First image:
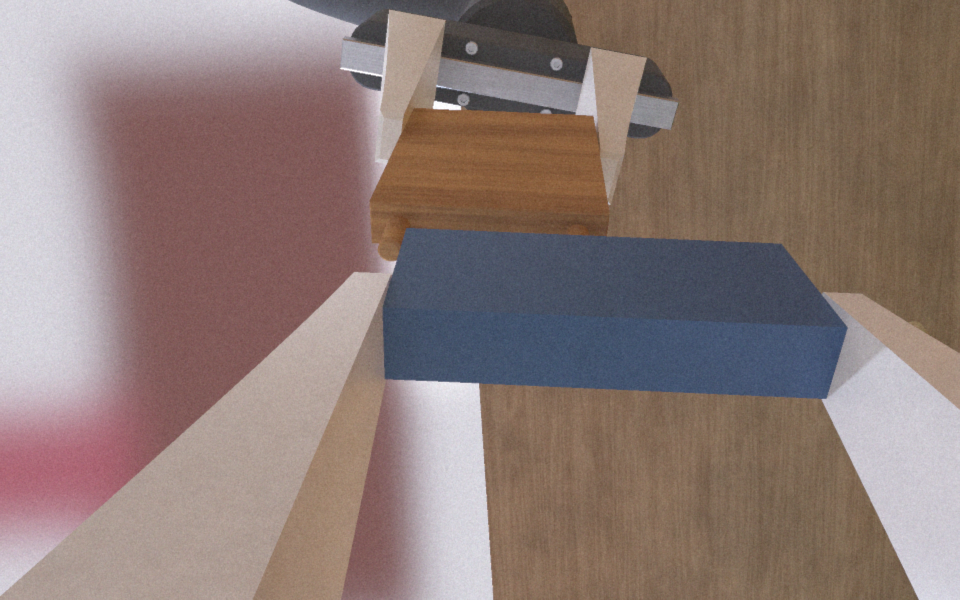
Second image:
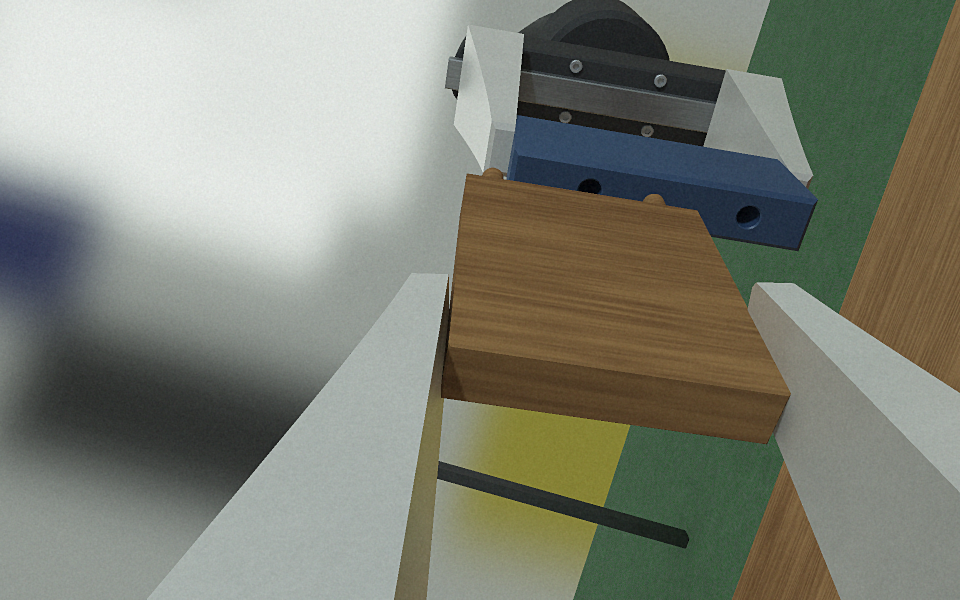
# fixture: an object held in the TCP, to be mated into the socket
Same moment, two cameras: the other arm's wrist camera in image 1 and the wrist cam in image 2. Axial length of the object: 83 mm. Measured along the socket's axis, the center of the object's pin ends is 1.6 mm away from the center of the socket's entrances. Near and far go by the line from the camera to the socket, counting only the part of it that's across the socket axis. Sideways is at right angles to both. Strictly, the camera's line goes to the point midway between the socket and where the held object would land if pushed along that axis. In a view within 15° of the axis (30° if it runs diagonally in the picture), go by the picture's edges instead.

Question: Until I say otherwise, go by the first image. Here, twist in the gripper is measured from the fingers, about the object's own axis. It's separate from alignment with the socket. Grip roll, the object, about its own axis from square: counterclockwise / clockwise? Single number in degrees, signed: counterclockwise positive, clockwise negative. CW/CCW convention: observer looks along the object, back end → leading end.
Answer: -8
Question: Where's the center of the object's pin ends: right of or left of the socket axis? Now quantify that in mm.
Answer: Left, 25.1 mm
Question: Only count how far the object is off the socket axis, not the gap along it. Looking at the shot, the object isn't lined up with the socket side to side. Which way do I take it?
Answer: Right
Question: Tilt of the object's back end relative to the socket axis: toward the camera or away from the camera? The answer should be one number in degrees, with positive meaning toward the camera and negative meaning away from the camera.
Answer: +4
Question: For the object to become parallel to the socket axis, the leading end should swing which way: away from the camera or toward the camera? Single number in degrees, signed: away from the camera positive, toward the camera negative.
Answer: -4
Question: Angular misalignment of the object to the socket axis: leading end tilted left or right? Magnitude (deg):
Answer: Left, 3°
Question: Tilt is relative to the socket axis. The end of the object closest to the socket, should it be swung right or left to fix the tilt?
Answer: It should be swung right.
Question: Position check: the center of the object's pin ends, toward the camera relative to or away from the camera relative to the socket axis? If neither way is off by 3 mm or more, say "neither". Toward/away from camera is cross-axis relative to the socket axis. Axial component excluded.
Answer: Toward
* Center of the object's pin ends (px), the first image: [483, 257]
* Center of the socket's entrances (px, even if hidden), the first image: [600, 265]
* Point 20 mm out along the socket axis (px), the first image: [591, 229]
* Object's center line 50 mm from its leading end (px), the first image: [496, 169]
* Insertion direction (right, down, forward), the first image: [-0.03, 0.46, -0.89]
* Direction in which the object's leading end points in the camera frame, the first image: [-0.07, 0.52, -0.85]
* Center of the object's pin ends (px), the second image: [573, 189]
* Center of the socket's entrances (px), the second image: [669, 204]
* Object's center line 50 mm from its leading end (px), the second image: [593, 291]
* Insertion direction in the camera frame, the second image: [0.06, -0.45, 0.89]
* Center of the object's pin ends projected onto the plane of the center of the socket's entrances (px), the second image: [572, 187]
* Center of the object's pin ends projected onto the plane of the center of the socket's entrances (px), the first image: [483, 260]
